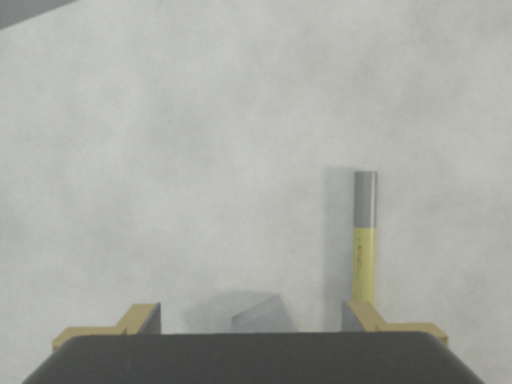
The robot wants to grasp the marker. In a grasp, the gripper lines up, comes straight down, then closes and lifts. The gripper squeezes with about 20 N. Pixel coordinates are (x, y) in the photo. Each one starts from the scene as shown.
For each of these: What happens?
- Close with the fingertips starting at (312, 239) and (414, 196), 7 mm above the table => It's held firmly, and lifts cleanly.
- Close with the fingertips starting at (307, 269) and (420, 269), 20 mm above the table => The fingers miss it, and close on air.
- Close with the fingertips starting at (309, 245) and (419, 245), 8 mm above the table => It's held firmly, and lifts cleanly.
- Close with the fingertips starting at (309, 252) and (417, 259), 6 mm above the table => It's held firmly, and lifts cleanly.
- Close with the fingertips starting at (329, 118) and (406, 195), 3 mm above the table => A finger catches its edge, and pushes it aside.
